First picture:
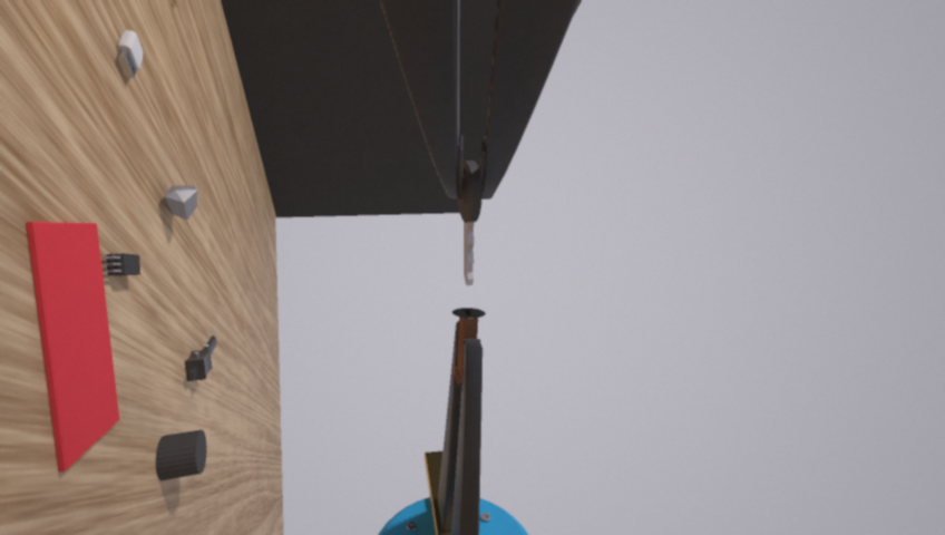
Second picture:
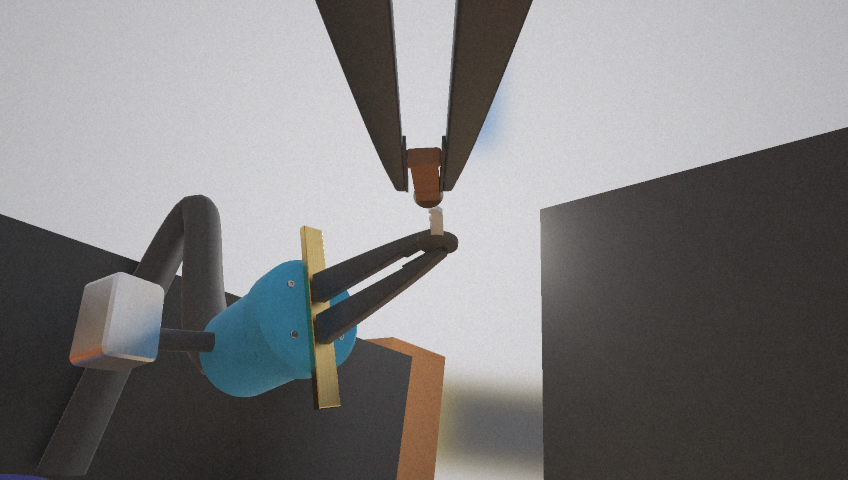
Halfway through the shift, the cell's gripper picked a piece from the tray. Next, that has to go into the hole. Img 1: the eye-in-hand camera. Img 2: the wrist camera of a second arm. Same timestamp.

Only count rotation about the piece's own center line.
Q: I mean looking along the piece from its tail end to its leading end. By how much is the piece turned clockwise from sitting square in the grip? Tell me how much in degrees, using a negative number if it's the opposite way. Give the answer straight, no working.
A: -16

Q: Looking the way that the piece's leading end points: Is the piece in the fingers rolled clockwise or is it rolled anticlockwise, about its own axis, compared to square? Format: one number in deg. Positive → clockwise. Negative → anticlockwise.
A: -16
